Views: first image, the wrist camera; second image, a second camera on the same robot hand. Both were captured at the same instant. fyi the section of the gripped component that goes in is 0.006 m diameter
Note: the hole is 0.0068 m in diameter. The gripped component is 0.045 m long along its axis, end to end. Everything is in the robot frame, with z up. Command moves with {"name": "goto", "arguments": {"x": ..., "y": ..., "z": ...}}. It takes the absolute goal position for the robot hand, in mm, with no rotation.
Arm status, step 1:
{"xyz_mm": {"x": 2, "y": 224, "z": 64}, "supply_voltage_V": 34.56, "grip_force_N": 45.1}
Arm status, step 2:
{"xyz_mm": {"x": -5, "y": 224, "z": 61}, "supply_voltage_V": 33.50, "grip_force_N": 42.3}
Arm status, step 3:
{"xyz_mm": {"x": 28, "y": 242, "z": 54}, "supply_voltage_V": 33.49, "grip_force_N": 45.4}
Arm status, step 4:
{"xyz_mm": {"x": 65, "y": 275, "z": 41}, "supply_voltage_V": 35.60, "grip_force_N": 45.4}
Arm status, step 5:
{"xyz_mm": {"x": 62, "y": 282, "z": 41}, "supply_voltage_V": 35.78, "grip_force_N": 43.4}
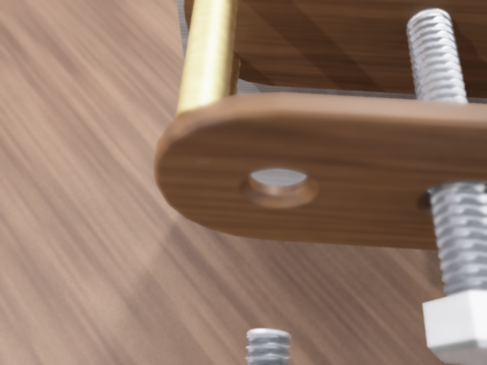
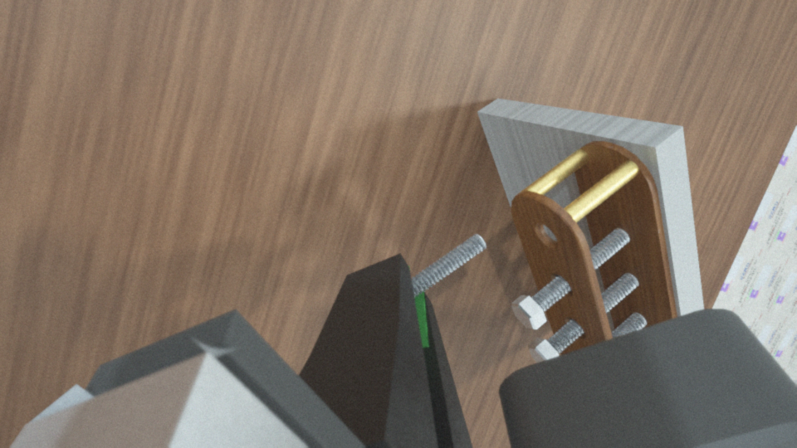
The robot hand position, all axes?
{"x": 62, "y": 282, "z": 41}
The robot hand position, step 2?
{"x": -5, "y": 224, "z": 61}
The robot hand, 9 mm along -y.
{"name": "goto", "arguments": {"x": 62, "y": 273, "z": 41}}
